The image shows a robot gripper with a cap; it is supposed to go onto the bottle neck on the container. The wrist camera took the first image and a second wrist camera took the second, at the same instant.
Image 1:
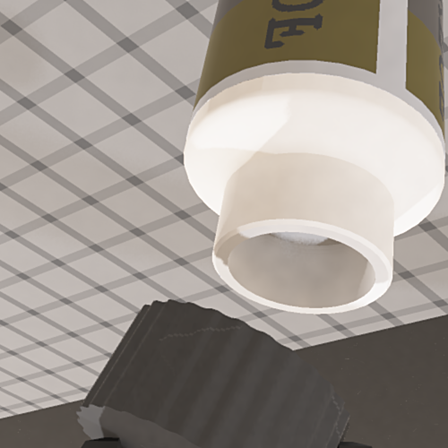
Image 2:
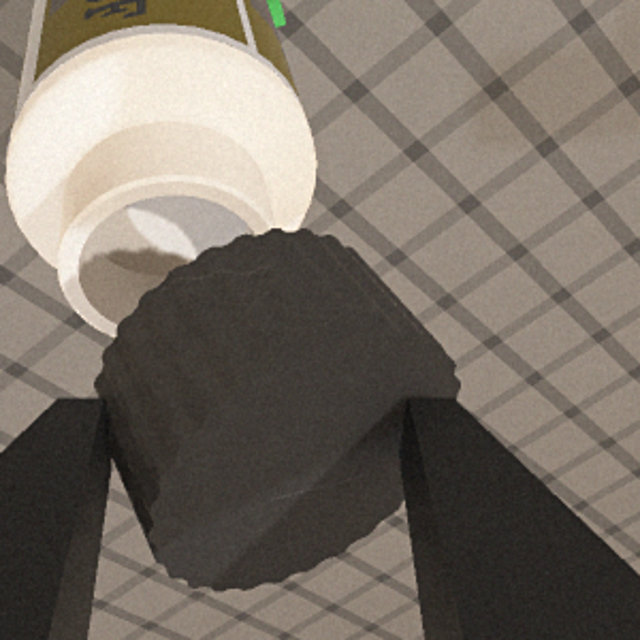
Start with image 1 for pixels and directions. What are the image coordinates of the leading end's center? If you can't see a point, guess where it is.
(239, 372)
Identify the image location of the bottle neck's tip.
(300, 272)
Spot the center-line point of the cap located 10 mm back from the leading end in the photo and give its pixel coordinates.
(207, 436)
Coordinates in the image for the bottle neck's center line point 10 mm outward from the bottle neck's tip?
(294, 332)
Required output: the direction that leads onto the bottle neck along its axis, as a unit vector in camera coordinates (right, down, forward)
[0.14, -0.76, 0.64]
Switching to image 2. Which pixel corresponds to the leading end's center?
(243, 356)
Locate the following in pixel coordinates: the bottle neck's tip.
(171, 269)
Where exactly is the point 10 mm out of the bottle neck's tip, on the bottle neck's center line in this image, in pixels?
(175, 326)
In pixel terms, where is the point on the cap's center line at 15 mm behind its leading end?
(309, 459)
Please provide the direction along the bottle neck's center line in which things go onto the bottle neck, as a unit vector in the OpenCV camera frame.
[-0.13, -0.56, 0.82]
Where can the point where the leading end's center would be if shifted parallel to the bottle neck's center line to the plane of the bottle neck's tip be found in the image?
(227, 258)
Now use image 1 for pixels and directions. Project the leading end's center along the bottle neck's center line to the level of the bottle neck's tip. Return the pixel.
(255, 269)
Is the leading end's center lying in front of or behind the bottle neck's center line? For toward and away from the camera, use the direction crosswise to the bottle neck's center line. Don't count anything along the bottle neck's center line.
behind
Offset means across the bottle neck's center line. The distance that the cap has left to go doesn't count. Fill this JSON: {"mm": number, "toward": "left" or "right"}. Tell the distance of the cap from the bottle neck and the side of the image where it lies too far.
{"mm": 7.0, "toward": "left"}
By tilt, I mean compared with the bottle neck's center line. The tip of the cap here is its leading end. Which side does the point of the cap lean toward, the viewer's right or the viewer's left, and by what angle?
The viewer's right, 18°
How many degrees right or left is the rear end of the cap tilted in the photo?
18° left.
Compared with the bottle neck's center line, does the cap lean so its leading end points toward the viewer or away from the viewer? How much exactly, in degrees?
toward, 1°
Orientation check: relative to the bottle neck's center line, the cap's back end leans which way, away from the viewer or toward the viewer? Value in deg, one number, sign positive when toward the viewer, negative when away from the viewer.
-1
